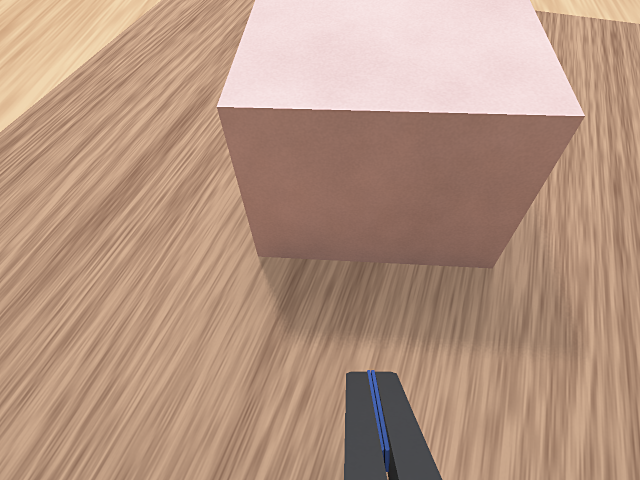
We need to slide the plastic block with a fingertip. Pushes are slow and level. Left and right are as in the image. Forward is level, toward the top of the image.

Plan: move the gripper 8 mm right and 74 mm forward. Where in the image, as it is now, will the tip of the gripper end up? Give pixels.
[377, 173]

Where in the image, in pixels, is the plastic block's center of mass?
[380, 140]

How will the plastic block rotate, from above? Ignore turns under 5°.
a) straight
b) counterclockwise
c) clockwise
a
